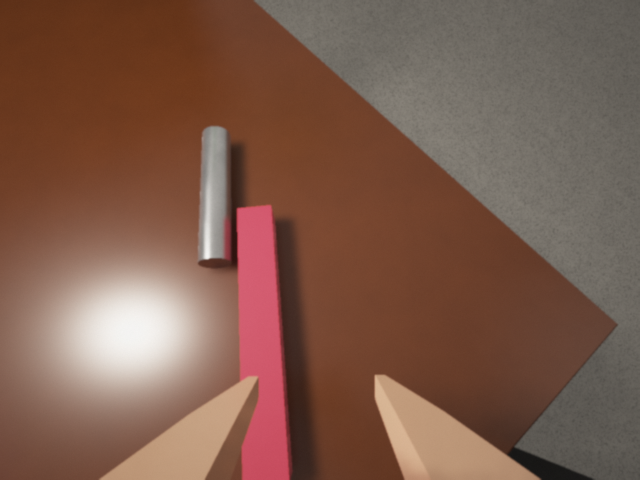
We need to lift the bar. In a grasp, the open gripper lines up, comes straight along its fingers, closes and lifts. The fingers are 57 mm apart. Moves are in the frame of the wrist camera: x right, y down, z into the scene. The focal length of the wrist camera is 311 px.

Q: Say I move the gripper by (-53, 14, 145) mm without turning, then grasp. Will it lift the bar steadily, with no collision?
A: Yes
